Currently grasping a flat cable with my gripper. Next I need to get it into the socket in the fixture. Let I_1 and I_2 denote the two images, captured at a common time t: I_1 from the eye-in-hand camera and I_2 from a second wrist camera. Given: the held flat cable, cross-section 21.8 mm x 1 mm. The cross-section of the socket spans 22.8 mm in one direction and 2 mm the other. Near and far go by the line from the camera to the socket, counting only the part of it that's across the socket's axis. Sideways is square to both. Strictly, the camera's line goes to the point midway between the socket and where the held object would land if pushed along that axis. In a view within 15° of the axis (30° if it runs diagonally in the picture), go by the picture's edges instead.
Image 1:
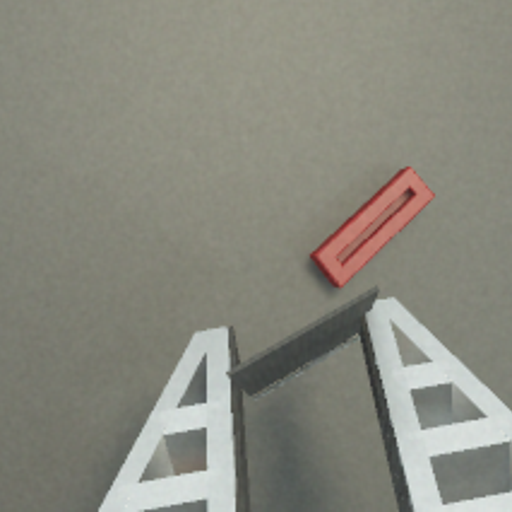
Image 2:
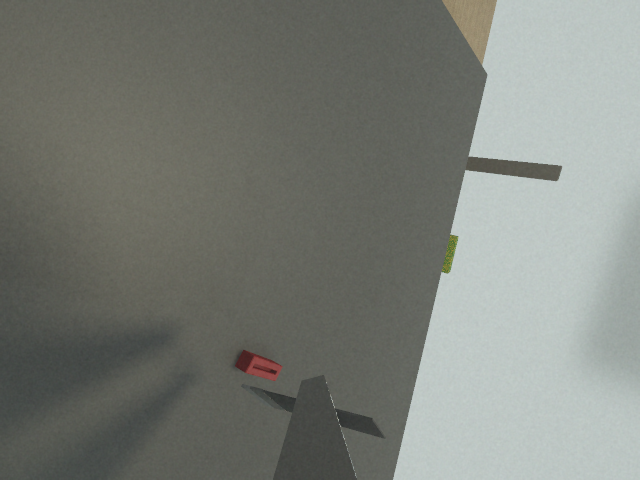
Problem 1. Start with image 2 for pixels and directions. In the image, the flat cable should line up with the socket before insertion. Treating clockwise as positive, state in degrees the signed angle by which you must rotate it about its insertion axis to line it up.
-14°
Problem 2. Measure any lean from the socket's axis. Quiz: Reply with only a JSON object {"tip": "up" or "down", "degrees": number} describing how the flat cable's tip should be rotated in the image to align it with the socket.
{"tip": "up", "degrees": 15}
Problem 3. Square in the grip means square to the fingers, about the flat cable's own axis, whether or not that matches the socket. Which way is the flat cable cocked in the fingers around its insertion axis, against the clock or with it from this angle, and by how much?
Against the clock, 18°
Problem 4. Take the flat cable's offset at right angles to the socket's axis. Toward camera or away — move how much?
30 mm away from the camera.
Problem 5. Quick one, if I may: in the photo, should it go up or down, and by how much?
Up, 11 mm
